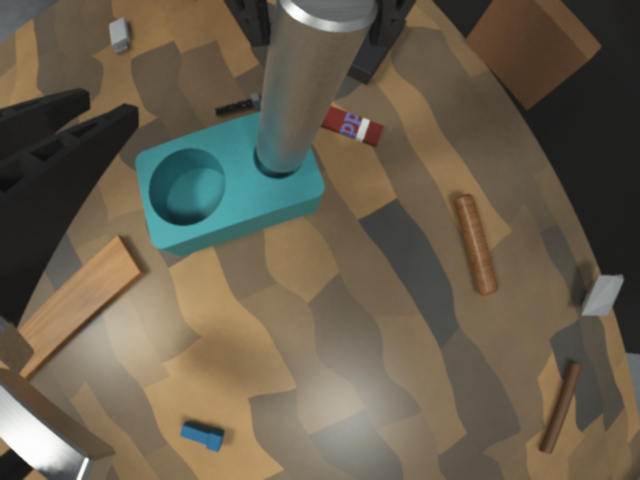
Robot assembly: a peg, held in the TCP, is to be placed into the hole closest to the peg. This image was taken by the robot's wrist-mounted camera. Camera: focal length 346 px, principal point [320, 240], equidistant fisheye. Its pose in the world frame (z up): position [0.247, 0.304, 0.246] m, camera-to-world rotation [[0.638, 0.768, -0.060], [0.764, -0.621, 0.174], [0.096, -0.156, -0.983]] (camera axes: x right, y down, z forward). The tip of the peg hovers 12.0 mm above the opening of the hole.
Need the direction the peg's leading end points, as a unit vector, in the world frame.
[-0.08, -0.08, -0.99]
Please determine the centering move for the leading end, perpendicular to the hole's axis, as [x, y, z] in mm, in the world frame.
[-2.6, -0.6, 0.0]
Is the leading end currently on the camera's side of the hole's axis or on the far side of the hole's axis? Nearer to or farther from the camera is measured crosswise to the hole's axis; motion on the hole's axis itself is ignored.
Camera's side
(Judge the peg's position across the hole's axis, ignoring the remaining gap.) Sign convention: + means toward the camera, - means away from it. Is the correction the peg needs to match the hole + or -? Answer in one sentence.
The correction is -.
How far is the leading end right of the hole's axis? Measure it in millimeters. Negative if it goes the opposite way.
2
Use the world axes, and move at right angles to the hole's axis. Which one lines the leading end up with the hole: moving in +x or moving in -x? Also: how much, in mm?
-x, 3 mm
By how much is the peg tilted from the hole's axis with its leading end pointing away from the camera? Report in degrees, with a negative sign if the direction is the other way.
1
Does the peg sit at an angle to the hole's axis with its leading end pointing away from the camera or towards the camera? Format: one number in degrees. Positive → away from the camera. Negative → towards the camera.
1
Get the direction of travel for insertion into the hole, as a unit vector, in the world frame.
[0.00, 0.00, -1.00]
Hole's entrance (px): [278, 155]
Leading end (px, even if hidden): [281, 150]
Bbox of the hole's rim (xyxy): [254, 134, 302, 177]
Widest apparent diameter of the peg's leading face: 43 px
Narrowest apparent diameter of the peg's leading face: 39 px
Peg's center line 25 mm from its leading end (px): [286, 132]
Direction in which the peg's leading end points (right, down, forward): [-0.21, 0.14, 0.97]
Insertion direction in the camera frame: [-0.10, 0.16, 0.98]
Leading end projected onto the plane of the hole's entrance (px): [281, 157]
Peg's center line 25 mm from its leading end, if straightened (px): [281, 131]
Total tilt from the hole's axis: 7 degrees
